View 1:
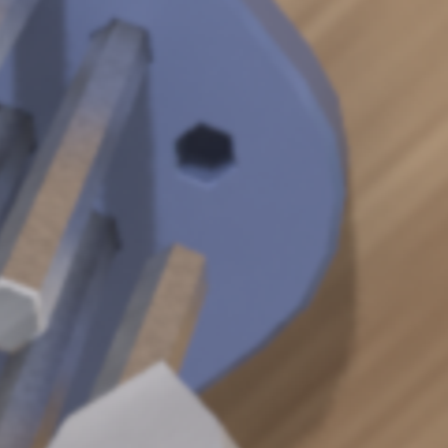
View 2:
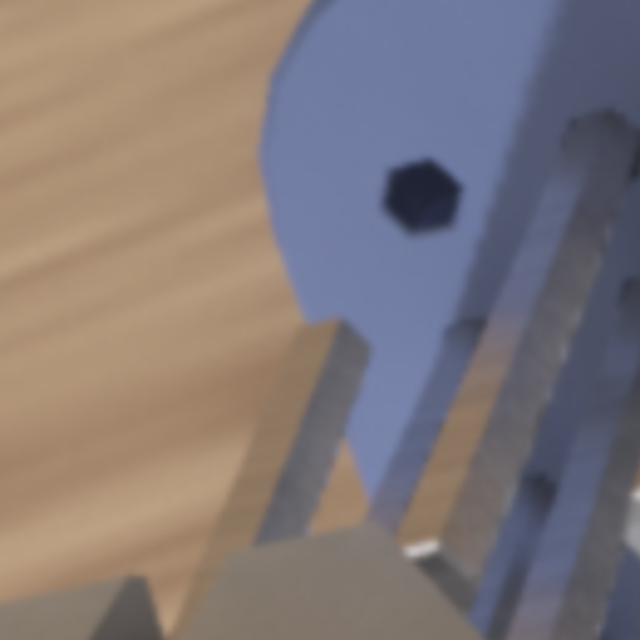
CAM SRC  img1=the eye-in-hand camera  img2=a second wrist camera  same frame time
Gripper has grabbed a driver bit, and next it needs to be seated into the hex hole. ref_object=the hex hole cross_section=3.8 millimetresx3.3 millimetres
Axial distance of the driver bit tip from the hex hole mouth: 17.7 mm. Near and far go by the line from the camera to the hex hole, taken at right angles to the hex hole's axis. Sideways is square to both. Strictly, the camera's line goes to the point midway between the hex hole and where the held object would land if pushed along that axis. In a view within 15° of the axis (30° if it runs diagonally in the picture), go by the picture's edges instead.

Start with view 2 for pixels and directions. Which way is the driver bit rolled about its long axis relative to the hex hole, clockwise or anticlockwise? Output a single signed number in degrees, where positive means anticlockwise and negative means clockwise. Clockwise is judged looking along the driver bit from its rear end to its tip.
-3
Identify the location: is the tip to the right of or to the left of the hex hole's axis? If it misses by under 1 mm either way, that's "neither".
neither
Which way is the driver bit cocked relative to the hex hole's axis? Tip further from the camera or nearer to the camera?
further
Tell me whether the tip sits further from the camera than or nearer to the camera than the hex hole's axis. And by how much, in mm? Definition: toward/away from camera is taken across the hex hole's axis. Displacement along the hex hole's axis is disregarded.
nearer, 0.3 mm
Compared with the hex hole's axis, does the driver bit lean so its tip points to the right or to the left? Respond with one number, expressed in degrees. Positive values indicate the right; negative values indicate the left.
-3
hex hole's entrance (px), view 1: [204, 155]
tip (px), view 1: [178, 272]
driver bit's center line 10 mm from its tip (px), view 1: [146, 355]
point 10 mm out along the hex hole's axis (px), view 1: [187, 214]
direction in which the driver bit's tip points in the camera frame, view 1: [0.00, -0.22, 0.98]
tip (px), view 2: [331, 354]
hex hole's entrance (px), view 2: [422, 197]
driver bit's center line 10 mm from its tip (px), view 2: [288, 463]
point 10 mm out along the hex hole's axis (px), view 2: [375, 286]
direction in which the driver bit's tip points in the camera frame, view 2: [0.00, -0.22, 0.98]
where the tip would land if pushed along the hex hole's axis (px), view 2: [419, 187]
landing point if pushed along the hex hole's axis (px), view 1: [208, 161]
